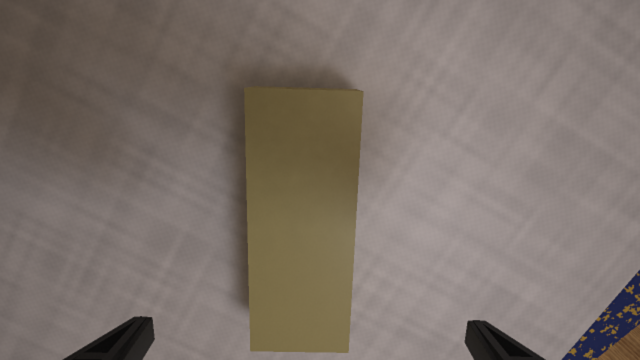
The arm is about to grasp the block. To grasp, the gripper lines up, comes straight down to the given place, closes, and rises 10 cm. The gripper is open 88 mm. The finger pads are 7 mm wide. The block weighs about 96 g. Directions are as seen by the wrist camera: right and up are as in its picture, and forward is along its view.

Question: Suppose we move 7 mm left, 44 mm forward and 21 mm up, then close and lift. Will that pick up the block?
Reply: Yes.

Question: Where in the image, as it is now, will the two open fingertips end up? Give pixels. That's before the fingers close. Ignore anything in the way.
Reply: [185, 232] and [406, 235]
